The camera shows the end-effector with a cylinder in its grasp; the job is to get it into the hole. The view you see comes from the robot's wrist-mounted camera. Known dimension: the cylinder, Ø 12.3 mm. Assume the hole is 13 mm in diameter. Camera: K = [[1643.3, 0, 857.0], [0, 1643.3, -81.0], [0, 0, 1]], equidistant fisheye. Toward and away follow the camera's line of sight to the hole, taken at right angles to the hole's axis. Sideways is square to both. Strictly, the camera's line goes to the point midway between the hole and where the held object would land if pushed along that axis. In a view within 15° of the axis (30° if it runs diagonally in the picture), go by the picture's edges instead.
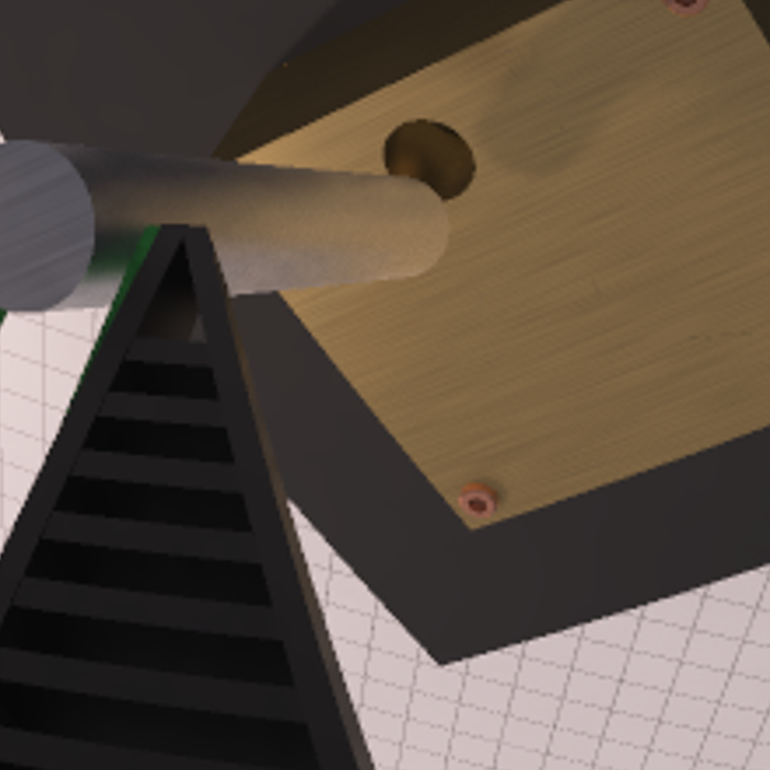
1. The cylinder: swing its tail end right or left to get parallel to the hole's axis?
Right
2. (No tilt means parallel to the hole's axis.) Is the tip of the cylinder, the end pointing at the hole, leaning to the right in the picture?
Yes
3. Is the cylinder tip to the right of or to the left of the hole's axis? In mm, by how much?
Right, 0.3 mm
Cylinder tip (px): (401, 226)
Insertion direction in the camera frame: [0.01, -0.38, 0.92]
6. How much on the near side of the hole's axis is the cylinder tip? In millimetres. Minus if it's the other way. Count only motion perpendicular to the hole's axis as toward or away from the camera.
+4.9
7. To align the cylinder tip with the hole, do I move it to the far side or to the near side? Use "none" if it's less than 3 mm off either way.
Far side
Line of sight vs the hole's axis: 35 degrees
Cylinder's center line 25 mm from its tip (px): (330, 227)
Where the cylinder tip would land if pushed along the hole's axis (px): (443, 134)
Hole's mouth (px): (428, 161)
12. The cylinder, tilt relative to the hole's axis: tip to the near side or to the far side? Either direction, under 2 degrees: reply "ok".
Far side
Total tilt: 33 degrees
